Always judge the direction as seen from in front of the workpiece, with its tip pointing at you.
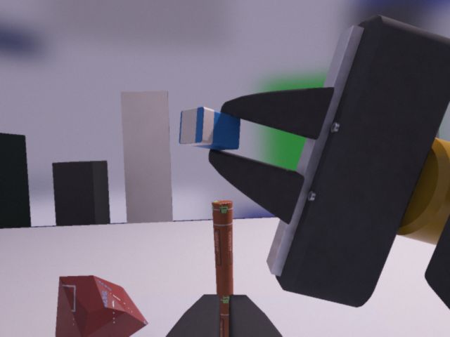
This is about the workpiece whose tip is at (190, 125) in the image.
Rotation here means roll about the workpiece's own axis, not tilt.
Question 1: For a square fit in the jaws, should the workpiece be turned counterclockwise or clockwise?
clockwise

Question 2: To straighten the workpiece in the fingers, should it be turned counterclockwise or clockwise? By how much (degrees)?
clockwise, 17.0 deg
